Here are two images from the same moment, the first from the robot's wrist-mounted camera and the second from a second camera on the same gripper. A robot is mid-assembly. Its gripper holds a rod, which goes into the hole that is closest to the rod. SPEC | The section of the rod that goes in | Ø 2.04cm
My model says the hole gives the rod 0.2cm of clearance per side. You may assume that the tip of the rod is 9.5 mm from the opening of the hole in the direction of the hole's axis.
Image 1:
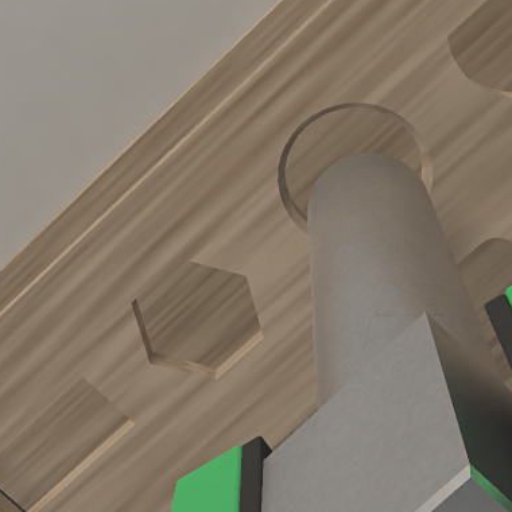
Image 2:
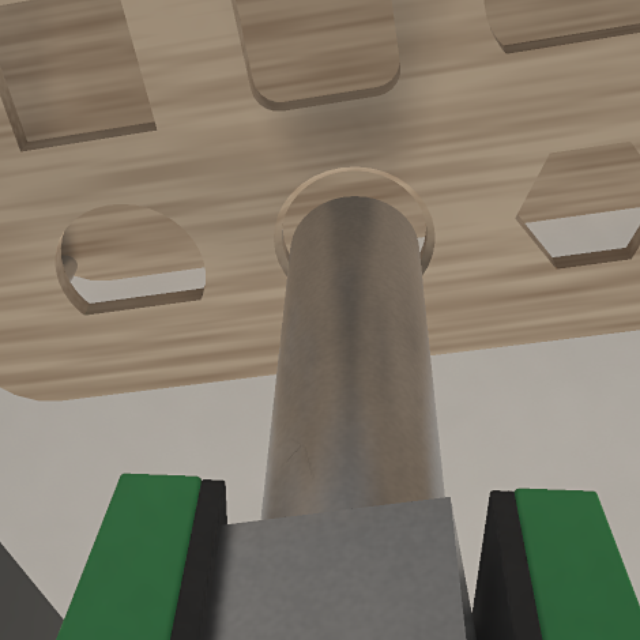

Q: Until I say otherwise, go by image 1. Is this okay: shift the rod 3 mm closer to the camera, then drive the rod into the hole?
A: Yes. It's already straight, so go ahead.
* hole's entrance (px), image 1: (355, 177)
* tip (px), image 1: (369, 211)
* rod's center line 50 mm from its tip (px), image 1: (404, 373)
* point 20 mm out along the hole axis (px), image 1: (365, 223)
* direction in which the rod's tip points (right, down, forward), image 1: [0.04, -0.18, 0.98]
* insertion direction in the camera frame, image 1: [0.02, -0.20, 0.98]
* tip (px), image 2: (354, 253)
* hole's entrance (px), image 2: (354, 240)
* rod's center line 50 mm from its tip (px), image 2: (353, 475)
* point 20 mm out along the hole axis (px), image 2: (353, 304)
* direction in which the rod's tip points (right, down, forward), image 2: [0.04, -0.56, 0.83]
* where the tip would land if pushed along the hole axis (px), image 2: (354, 225)
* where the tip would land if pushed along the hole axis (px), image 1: (364, 190)
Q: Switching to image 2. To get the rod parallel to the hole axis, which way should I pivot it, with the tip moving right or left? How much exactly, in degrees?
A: right, 0.1 degrees
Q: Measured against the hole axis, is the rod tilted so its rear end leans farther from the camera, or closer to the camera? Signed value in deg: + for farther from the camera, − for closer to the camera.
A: 1.4
